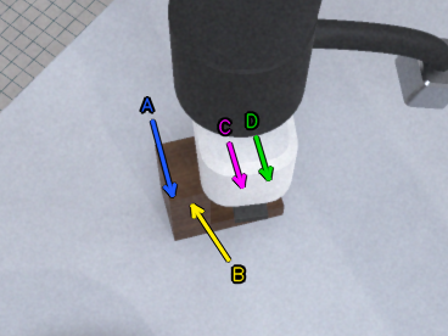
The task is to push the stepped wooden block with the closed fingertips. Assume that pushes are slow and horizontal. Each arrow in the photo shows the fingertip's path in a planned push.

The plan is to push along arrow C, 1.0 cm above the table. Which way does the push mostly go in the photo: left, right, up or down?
down

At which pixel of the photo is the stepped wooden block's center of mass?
[201, 191]

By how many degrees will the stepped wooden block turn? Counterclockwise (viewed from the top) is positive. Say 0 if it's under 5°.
-30
